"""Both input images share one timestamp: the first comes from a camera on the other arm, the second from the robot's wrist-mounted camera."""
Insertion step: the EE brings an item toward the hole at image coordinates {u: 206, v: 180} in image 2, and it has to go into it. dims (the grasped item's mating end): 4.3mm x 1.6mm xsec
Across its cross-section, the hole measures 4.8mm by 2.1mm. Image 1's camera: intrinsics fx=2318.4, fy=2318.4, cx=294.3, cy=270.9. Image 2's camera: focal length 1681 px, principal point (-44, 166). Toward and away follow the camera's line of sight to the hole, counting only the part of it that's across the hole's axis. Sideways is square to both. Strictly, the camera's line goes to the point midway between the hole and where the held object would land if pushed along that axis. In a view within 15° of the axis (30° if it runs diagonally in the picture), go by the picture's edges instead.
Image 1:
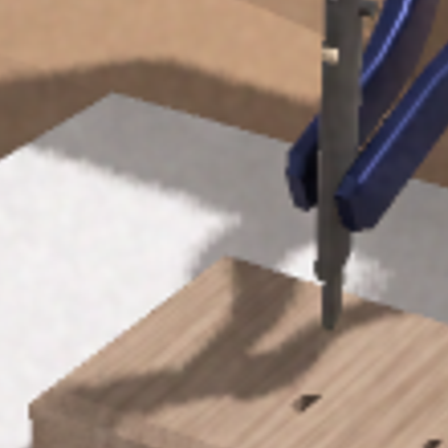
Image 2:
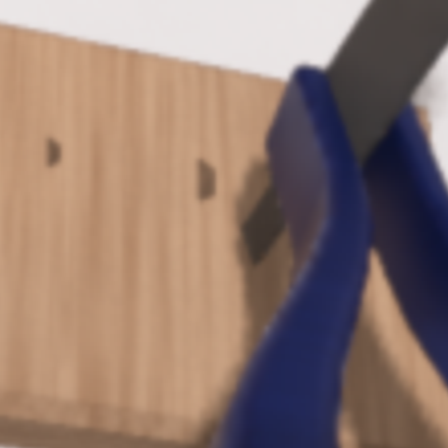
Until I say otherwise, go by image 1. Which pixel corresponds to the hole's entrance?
(304, 402)
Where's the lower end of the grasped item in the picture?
(330, 320)
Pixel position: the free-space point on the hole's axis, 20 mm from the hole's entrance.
(311, 249)
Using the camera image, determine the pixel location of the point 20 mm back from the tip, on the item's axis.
(336, 182)
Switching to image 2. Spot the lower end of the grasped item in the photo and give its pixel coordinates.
(253, 247)
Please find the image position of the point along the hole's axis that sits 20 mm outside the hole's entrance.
(297, 86)
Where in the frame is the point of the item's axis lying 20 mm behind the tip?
(337, 124)
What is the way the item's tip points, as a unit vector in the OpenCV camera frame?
[-0.22, 0.57, 0.79]
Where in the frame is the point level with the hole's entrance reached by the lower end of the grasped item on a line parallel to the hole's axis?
(228, 269)
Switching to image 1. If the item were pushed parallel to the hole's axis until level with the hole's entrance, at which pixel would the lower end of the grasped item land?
(328, 361)
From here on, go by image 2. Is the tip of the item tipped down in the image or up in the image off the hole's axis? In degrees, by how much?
9 deg down
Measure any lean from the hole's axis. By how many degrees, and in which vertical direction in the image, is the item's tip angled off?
9° down
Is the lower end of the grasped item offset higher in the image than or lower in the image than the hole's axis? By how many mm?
8 mm lower
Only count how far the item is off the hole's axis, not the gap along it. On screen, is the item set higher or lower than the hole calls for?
lower
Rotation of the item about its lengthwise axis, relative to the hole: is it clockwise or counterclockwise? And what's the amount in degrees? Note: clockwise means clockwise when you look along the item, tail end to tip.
13 deg counterclockwise
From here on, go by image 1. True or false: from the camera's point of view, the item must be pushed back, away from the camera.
False
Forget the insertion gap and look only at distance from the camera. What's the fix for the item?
Move it toward the camera.
